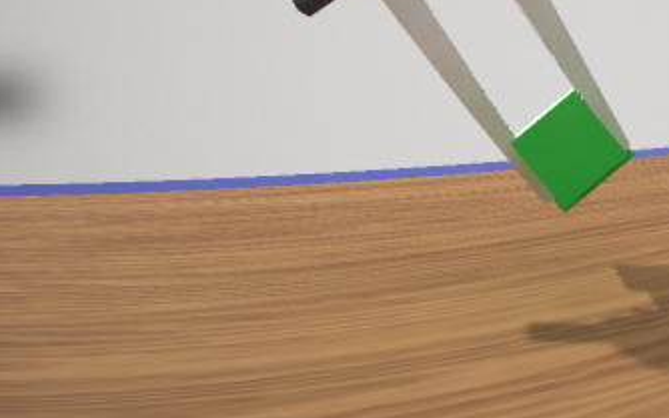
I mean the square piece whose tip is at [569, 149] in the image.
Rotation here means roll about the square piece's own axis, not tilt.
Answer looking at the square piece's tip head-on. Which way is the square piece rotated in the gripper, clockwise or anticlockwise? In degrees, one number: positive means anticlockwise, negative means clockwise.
5.6
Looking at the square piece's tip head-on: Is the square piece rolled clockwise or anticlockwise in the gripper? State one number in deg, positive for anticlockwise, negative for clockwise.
5.6
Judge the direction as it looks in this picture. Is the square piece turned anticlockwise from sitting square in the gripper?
Yes
